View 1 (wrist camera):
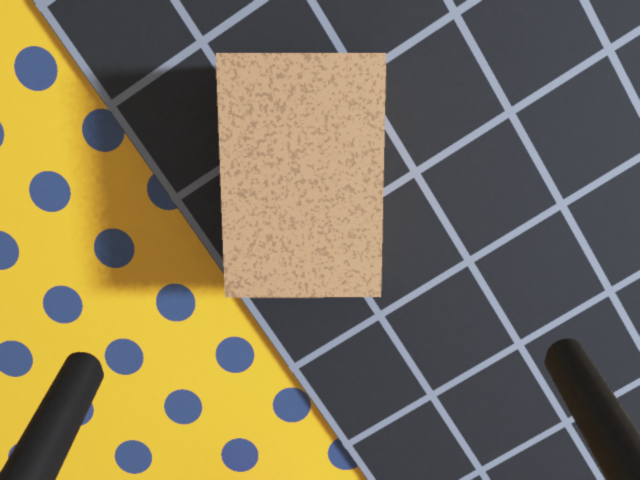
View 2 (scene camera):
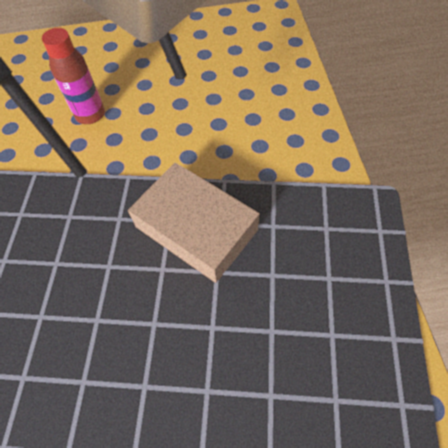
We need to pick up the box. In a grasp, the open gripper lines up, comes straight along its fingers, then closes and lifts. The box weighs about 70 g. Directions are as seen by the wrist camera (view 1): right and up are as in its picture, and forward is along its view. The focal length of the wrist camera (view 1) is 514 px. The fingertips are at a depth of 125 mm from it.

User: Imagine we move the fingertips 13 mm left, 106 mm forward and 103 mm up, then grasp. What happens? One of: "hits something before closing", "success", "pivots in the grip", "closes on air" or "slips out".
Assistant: success

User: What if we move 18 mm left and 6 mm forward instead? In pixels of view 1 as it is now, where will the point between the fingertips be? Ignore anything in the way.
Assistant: (253, 353)

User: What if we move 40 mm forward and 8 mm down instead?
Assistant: (322, 354)
